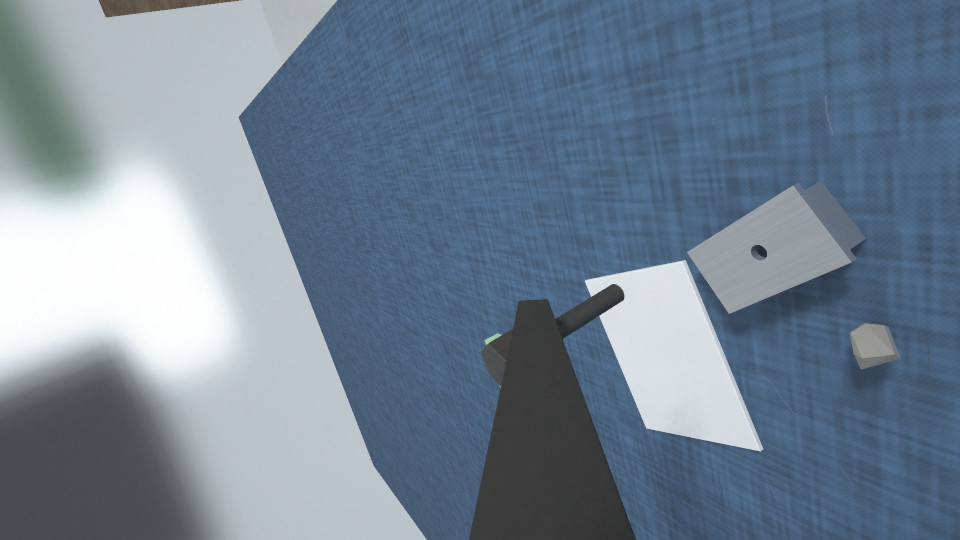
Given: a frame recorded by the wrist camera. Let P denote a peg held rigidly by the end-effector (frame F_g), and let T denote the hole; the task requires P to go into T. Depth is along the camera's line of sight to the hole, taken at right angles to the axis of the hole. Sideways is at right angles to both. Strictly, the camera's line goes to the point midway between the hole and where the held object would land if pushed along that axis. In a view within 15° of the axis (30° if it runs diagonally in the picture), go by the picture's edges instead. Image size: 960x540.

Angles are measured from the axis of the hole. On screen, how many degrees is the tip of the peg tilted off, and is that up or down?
2°, up
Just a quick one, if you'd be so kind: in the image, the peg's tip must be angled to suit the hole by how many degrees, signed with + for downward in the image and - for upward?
+2°
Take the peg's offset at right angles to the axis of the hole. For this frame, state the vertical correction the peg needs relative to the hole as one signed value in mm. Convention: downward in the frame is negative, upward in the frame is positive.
-13.2 mm
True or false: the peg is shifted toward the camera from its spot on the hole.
True
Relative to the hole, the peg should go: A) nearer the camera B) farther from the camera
B
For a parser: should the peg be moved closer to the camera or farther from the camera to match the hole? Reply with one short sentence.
It should be moved farther from the camera.
